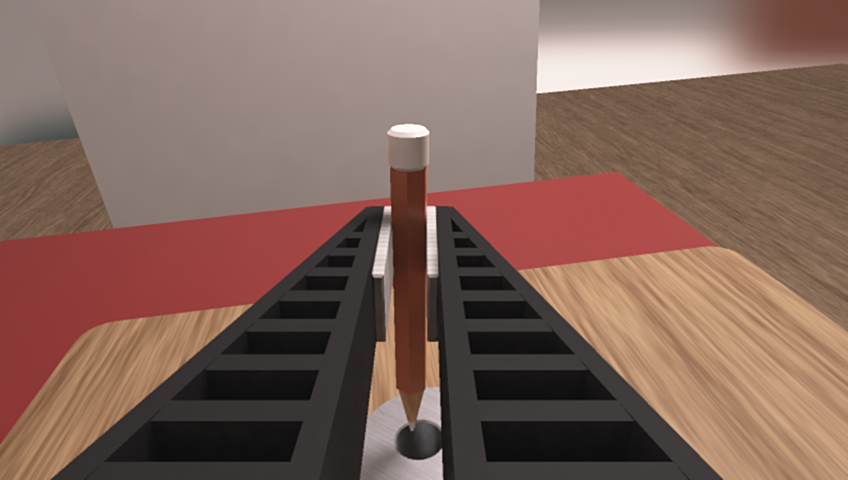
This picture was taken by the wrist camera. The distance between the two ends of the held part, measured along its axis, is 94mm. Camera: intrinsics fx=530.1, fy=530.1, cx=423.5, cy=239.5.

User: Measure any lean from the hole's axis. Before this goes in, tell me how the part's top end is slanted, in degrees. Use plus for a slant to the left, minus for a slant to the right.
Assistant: -4.0°
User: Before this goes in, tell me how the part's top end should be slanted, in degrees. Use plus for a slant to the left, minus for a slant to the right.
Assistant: +4.0°
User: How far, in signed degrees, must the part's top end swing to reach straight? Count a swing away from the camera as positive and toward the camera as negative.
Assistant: -2.4°
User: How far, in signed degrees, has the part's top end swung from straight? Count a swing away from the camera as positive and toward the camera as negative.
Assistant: +2.4°
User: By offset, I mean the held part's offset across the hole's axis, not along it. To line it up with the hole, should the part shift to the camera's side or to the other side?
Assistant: the other side
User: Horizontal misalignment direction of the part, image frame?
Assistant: left
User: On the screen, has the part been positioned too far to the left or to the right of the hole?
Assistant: It has been positioned too far to the left.
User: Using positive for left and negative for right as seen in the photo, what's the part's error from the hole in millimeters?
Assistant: +2 mm
